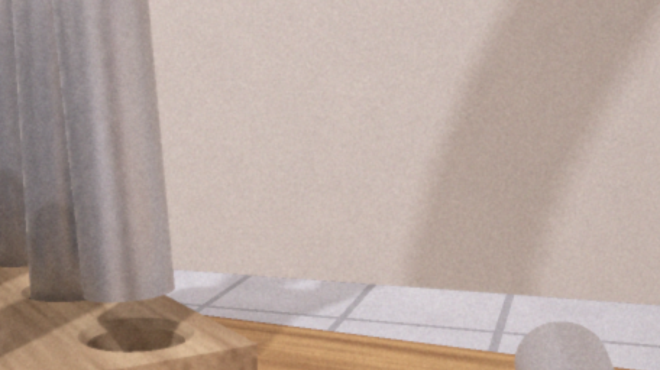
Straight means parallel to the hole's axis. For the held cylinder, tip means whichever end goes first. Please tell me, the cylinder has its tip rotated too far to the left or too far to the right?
Too far to the right.

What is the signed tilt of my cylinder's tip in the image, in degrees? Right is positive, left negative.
3°

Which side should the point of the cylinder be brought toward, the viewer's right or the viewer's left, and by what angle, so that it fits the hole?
The viewer's left, 3°

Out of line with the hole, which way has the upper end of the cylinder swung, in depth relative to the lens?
Away from the lens

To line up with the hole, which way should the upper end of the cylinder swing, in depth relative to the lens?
Toward the lens

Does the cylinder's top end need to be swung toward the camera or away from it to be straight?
The top end needs to be swung toward the camera.

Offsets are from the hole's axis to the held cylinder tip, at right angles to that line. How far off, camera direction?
9 mm too far from the camera.

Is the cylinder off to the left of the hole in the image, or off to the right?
It's off to the left.

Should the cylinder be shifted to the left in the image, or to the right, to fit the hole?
It should be shifted to the right.
